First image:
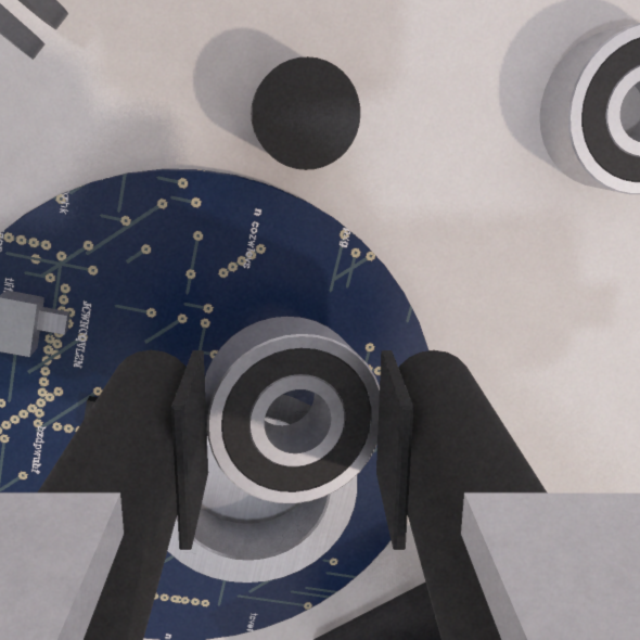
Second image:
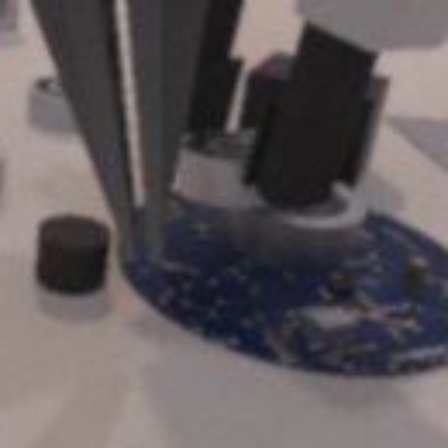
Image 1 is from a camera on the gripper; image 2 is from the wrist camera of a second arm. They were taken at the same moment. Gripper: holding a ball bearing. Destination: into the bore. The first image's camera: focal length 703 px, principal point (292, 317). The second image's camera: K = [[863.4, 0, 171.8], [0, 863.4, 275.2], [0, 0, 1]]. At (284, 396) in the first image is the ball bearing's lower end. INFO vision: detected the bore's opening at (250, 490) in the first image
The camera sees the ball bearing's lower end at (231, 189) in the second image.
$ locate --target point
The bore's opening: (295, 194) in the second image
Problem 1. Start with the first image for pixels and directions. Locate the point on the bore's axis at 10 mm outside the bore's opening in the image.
(251, 520)

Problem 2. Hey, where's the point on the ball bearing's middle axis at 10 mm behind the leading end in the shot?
(295, 417)

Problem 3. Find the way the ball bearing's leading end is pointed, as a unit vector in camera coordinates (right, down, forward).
[-0.19, -0.23, 0.95]

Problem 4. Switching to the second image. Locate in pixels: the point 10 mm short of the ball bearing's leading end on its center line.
(233, 152)

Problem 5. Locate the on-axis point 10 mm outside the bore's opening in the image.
(302, 161)

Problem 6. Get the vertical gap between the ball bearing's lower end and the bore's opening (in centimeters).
0.26 cm

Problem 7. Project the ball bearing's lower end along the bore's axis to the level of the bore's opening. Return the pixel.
(229, 197)

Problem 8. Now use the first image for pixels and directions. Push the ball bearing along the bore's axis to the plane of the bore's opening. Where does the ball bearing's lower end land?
(283, 390)

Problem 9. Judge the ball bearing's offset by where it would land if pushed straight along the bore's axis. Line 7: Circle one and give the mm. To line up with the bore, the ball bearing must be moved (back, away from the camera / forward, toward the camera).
Back, away from the camera, 19.1 mm

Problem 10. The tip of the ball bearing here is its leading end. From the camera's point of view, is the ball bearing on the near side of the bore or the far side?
The near side.

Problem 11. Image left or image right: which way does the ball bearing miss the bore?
Image right

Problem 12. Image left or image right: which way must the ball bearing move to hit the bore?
Image left

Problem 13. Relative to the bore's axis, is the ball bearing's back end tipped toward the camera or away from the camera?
Toward

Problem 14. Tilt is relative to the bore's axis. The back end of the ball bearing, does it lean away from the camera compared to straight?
No

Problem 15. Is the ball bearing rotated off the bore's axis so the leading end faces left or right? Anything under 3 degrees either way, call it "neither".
Left

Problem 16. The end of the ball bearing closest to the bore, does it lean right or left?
It leans left.
